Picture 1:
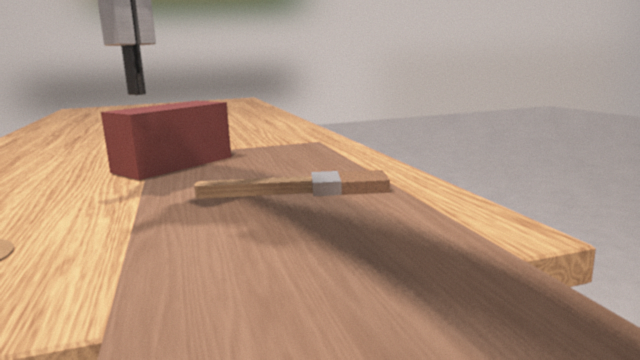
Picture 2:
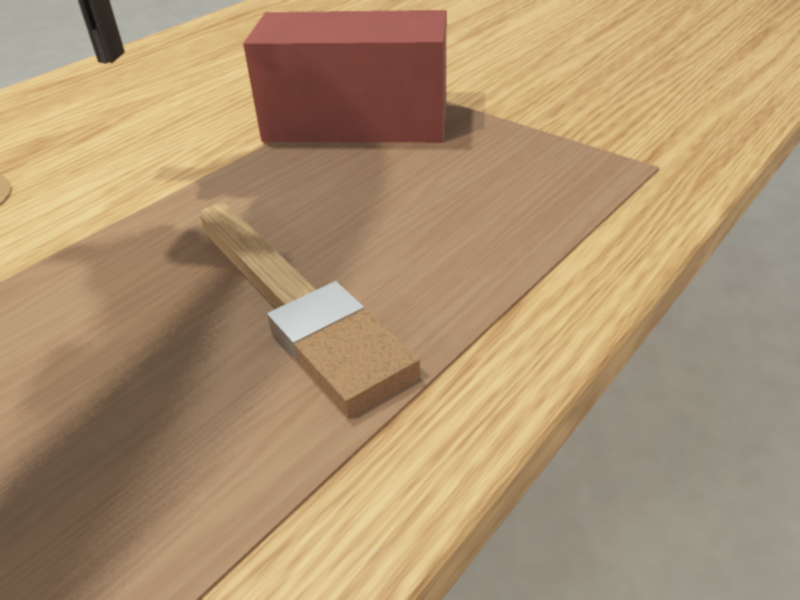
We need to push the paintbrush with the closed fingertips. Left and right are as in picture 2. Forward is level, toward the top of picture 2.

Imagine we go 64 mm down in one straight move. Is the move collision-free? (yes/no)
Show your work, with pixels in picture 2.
Path of the gripper's tip: (112, 58) to (144, 162)
Height above the table: 98 mm to 34 mm
Nothing is in the way.
Answer: yes
